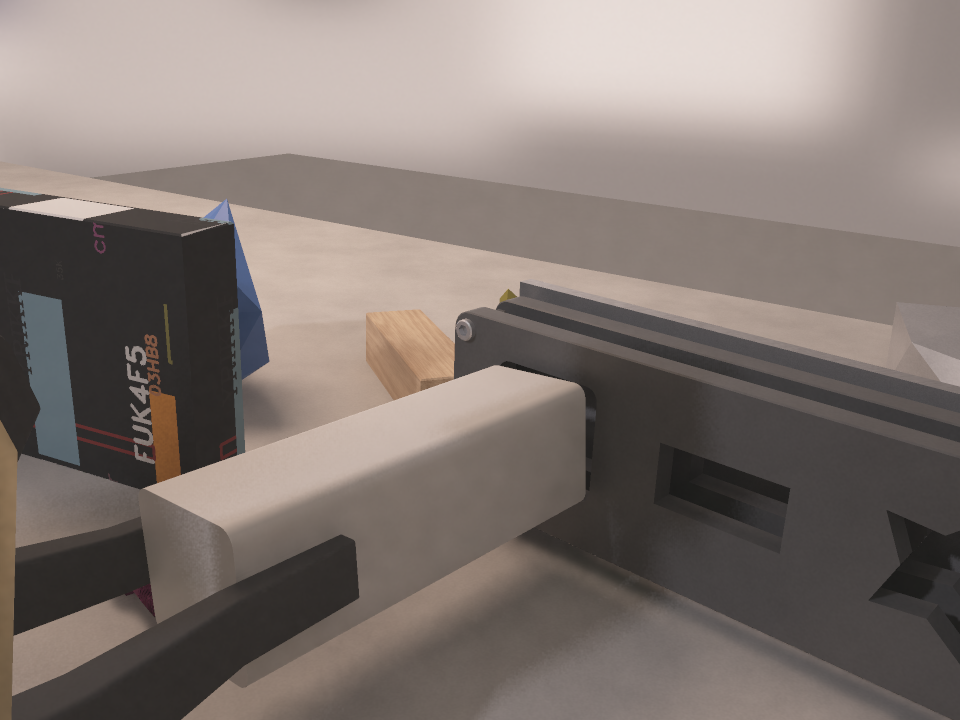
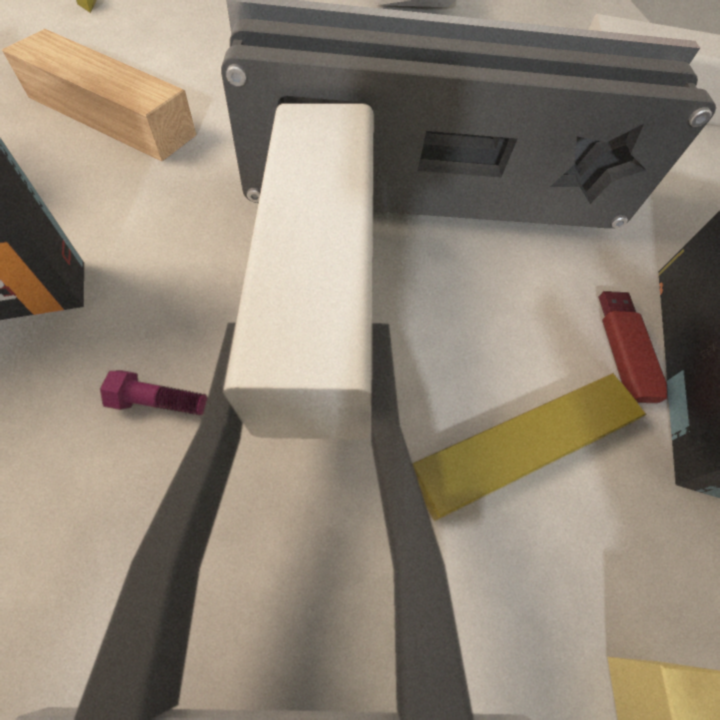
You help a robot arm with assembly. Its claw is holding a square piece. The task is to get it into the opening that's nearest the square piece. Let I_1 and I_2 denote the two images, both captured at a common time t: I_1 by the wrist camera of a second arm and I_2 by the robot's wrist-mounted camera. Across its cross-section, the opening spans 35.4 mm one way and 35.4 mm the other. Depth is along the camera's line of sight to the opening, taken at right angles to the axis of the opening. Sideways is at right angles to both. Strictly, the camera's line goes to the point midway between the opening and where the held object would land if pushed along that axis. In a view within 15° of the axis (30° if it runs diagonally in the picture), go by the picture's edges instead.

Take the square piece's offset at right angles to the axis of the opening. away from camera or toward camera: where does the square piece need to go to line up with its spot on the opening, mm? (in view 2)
away from camera, 1.3 mm

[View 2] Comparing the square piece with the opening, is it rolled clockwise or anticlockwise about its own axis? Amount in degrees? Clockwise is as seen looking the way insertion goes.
Anticlockwise, 5°

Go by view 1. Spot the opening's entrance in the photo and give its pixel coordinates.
[543, 430]

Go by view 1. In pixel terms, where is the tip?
[535, 432]

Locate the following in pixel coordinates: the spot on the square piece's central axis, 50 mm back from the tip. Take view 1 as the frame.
[408, 488]

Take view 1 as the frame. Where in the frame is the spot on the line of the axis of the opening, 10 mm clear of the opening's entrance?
[521, 440]

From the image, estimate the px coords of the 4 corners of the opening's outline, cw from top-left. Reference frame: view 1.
[499, 358], [597, 390], [588, 506], [494, 466]

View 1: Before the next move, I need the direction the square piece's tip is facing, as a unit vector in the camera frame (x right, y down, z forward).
[0.67, -0.23, 0.70]

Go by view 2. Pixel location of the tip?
[327, 148]

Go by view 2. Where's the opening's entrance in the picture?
[325, 143]

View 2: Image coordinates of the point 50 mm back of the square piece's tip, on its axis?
[319, 244]

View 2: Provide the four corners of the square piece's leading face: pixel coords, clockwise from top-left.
[274, 103], [373, 104], [371, 186], [288, 186]

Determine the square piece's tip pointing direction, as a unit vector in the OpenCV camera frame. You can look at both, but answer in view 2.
[0.02, -0.87, 0.49]

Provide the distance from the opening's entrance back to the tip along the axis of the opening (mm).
4.8 mm

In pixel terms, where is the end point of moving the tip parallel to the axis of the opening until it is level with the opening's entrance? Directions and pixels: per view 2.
[328, 141]

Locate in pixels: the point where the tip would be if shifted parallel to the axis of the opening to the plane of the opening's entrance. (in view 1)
[546, 427]

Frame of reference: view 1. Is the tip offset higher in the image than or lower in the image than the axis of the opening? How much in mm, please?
Higher, 0.4 mm
